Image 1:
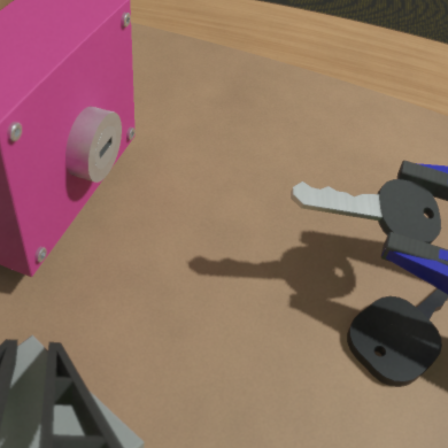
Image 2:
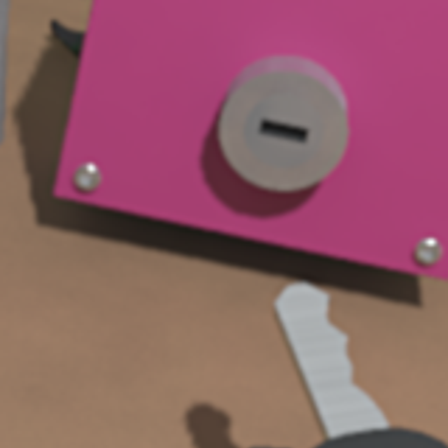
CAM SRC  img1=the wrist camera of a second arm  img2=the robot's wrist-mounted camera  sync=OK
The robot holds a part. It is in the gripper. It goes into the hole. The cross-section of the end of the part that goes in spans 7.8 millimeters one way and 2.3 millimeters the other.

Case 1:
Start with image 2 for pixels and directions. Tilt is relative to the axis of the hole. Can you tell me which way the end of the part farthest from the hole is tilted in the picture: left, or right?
Right

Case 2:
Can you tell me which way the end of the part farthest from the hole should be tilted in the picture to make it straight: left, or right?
Left

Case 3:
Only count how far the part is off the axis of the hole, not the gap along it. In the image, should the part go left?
Yes

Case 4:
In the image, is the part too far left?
No

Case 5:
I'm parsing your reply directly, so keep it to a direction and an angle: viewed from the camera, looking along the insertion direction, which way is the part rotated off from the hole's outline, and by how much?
counterclockwise 10.4°

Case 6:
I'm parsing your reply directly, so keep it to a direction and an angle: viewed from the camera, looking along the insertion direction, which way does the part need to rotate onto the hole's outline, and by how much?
clockwise 10.4°

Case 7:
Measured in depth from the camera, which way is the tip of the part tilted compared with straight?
Toward the camera

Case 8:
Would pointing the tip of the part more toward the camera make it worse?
Yes

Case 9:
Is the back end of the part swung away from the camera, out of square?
Yes
